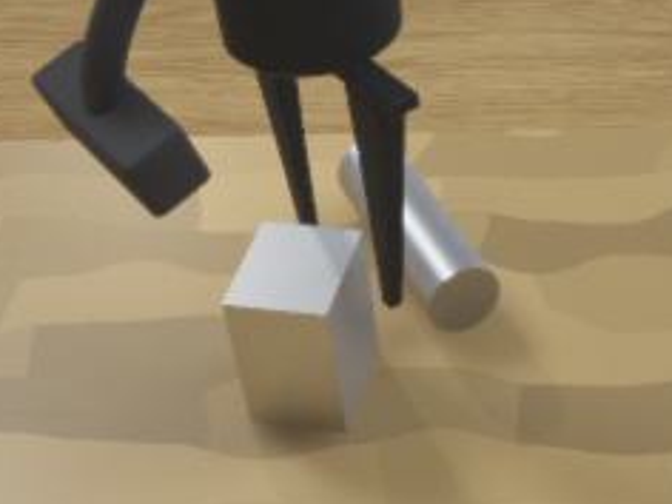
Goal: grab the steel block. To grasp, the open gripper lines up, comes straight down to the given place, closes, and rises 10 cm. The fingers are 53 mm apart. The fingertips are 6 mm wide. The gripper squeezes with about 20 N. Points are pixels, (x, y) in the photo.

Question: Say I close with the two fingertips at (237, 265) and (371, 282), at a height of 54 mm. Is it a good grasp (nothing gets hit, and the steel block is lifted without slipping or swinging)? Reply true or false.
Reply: true
